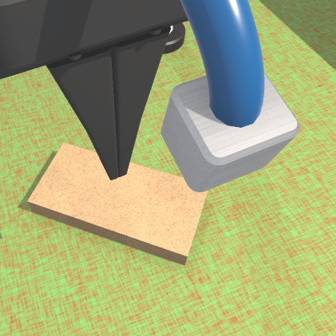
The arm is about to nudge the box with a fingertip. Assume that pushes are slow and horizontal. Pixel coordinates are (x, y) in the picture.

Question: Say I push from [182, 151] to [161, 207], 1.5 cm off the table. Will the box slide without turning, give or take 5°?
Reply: No

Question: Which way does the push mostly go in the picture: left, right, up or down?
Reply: down
